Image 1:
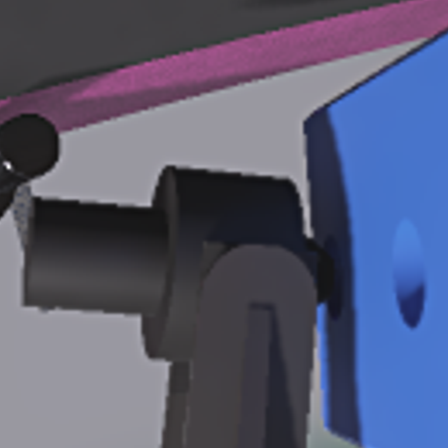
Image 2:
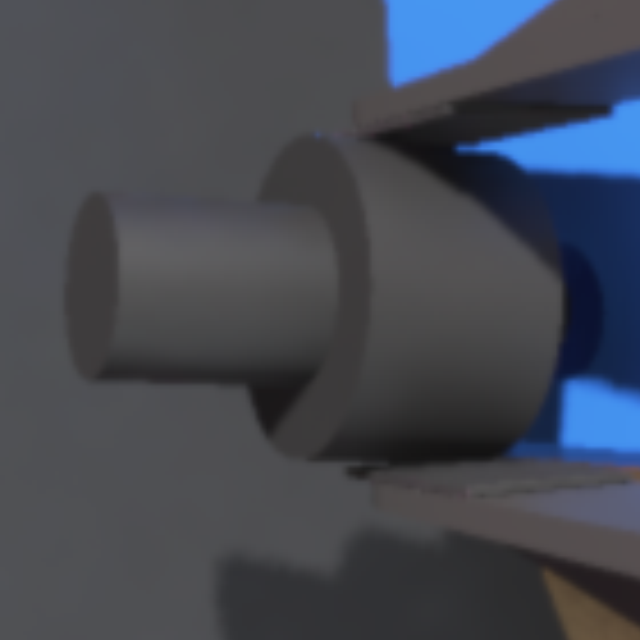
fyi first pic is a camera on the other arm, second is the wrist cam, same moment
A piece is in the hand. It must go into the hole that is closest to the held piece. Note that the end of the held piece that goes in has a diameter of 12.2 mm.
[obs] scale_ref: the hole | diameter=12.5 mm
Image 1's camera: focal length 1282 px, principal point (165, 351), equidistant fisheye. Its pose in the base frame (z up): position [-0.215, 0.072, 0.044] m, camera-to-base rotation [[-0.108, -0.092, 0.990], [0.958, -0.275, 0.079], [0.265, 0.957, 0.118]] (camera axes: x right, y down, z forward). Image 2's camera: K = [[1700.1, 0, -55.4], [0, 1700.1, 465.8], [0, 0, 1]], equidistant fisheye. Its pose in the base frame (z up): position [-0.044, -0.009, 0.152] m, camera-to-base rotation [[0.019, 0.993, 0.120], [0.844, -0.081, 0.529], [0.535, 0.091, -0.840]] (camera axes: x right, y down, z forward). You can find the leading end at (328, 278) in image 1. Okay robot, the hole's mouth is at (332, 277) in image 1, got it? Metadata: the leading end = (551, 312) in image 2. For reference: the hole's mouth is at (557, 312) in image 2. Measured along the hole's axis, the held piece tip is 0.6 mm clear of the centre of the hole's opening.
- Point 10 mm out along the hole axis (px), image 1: (262, 282)
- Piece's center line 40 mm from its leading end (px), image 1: (44, 252)
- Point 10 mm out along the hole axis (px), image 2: (469, 313)
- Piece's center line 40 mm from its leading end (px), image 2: (118, 287)
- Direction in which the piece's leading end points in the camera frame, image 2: [0.98, 0.02, 0.21]
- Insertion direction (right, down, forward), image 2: [0.94, -0.06, 0.35]
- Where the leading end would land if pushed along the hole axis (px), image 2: (557, 312)
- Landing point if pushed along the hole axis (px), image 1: (332, 277)
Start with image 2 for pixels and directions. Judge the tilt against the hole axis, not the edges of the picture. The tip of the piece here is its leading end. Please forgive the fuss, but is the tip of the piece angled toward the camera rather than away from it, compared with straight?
Yes
